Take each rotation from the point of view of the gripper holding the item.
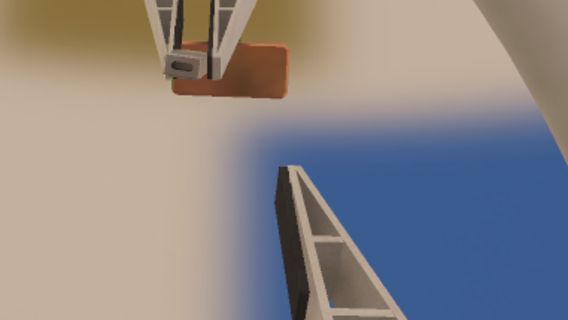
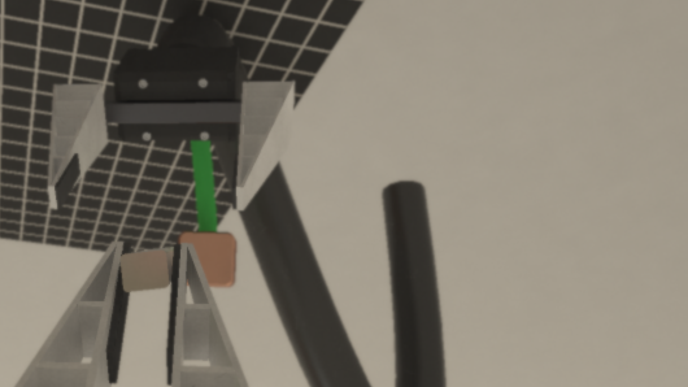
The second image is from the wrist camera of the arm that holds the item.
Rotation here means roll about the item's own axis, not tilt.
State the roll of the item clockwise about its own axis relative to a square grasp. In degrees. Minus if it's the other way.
-7

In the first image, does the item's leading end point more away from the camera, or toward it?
toward

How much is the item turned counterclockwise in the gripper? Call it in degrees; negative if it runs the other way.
7

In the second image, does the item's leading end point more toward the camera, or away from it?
away
